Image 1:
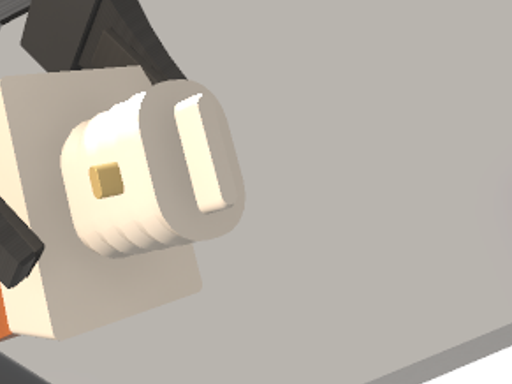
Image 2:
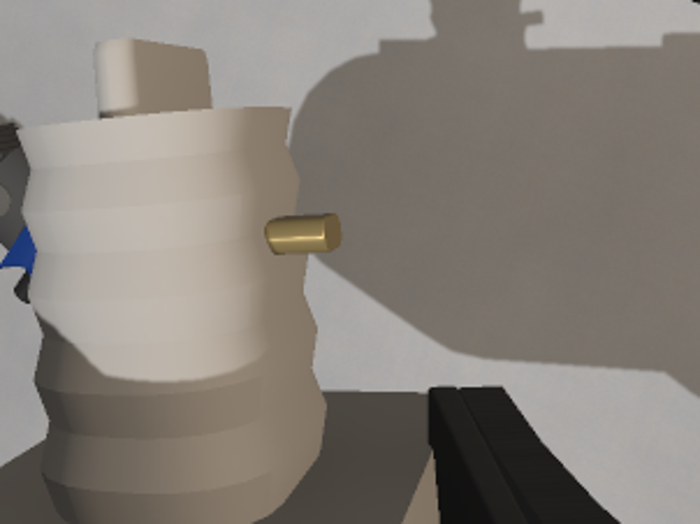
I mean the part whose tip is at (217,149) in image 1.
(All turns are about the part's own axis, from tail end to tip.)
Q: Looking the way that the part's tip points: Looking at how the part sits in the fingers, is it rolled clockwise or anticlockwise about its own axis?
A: Anticlockwise
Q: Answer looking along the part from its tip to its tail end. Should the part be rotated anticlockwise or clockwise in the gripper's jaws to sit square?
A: Anticlockwise
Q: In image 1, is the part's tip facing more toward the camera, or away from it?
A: Toward
